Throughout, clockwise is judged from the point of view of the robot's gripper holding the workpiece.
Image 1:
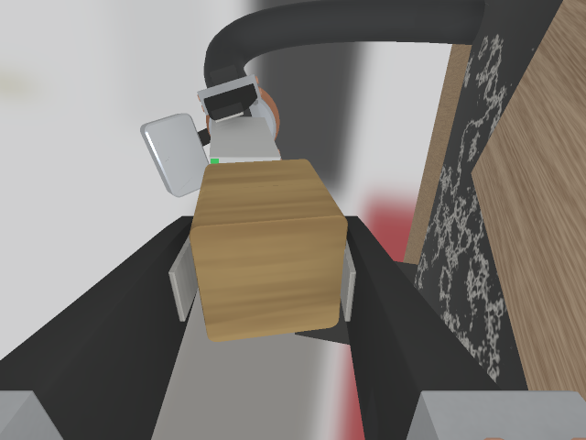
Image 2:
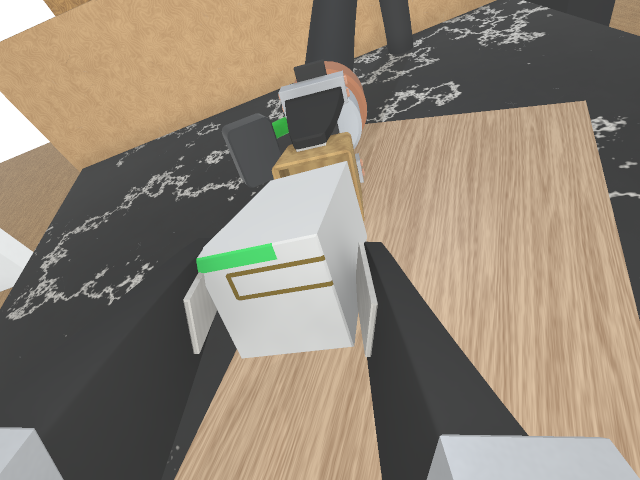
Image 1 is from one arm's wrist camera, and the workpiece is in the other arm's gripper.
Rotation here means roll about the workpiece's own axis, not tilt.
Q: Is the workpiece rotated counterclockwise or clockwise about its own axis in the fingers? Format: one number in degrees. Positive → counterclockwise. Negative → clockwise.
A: 18
